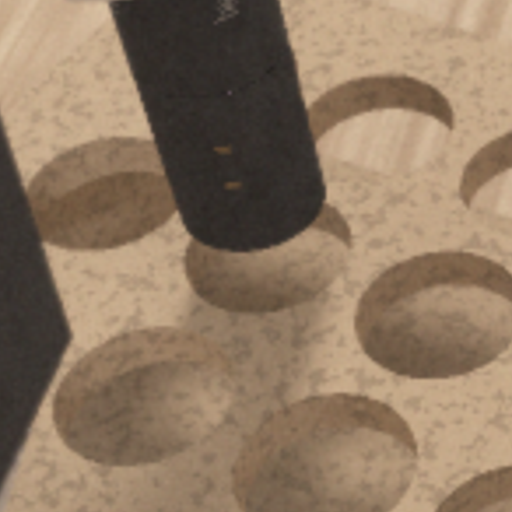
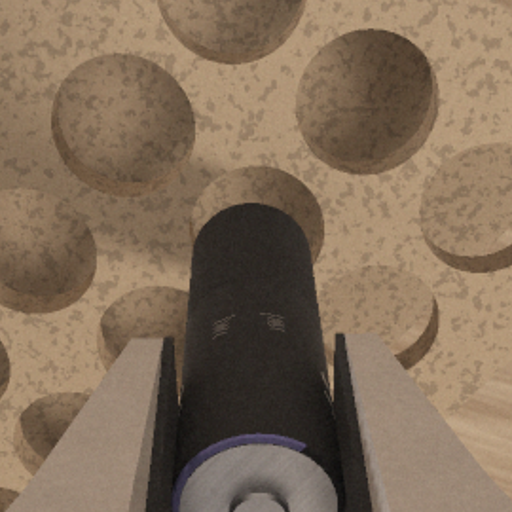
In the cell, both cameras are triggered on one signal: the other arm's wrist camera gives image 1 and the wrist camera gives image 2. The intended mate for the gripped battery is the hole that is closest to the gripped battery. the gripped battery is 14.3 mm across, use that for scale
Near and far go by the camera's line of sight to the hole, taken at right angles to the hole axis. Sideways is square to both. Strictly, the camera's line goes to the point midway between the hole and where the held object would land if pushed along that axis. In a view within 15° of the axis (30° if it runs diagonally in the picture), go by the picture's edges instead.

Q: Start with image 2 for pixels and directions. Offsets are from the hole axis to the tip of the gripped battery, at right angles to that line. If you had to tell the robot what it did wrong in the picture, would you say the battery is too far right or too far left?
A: I'd say it's too far left.
